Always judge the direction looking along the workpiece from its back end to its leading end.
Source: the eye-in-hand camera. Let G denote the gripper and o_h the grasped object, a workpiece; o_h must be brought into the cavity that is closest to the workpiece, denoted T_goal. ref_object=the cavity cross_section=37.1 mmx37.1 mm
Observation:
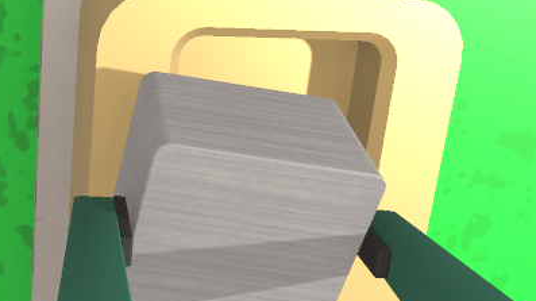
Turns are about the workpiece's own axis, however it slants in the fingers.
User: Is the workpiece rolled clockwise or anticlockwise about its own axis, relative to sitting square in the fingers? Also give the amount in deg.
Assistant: 7 degrees clockwise

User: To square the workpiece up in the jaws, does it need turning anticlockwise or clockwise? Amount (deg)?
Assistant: 7 degrees anticlockwise
